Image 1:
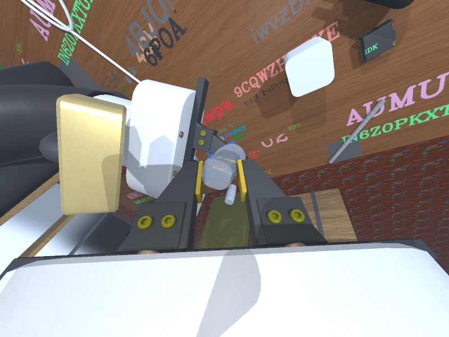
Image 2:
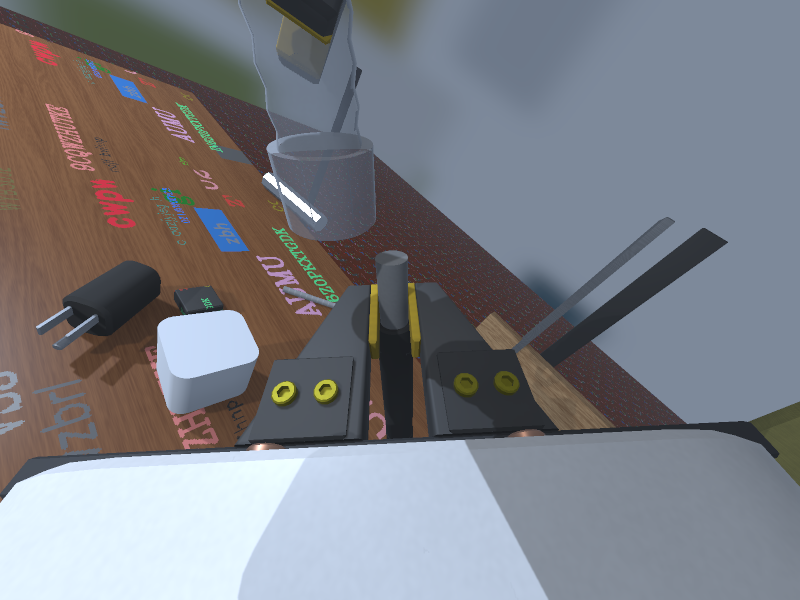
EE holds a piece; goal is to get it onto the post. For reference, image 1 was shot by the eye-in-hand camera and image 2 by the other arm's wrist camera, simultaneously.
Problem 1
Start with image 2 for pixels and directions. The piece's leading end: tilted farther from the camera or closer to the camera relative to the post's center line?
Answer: Farther
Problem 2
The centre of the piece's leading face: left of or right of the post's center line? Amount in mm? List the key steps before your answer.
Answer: Leading end at (333, 219), post at (391, 257)
Gap along the axis ≈ 11.0 mm
Pushed straight on, it lands at (340, 262)
Its miss has a component of 50.9 px left
Scale that way ≈ 3.96 px/mm
Offset = 50.9 / 3.96 = 12.9 mm
Answer: Left, 12.9 mm
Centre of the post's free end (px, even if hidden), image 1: (229, 170)
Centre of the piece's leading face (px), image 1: (231, 157)
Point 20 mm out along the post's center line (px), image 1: (228, 178)
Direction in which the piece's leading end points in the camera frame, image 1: [0.22, -0.26, 0.94]
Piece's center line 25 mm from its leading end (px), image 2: (310, 76)
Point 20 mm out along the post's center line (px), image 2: (387, 172)
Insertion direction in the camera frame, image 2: [0.02, 0.81, 0.58]
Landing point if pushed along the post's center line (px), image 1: (232, 154)
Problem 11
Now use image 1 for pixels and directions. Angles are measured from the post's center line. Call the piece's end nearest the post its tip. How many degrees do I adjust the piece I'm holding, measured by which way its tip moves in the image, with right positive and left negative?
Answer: -8°
